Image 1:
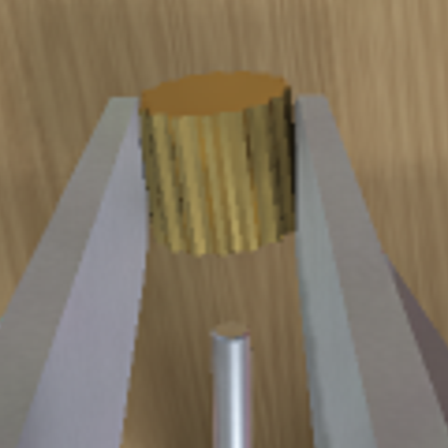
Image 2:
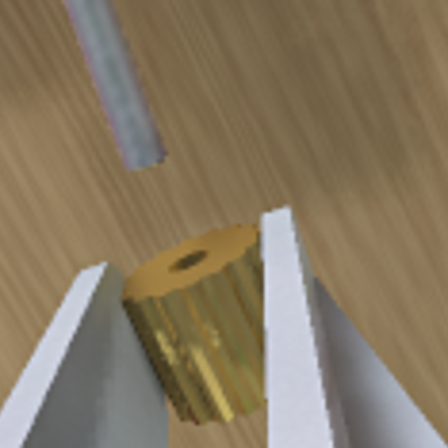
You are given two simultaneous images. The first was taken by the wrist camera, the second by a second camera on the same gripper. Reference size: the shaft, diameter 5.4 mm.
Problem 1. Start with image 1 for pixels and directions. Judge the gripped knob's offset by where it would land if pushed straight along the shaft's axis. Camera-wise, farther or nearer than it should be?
Farther

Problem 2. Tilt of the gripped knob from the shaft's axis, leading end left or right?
Right

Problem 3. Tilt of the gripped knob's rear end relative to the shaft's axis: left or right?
Left
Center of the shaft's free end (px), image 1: [230, 329]
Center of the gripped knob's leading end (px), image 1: [227, 224]
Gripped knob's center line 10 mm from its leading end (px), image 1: [219, 153]
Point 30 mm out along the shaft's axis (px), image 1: [227, 114]
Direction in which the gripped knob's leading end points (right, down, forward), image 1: [0.10, 0.92, 0.38]
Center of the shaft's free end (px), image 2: [147, 165]
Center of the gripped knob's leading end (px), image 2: [188, 261]
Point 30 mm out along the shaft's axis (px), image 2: [226, 385]
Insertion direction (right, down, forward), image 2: [-0.30, -0.88, -0.37]
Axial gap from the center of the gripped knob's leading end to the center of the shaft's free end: 13.8 mm
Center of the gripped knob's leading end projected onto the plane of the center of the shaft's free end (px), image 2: [151, 157]
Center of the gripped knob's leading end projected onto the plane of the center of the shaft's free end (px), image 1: [229, 317]
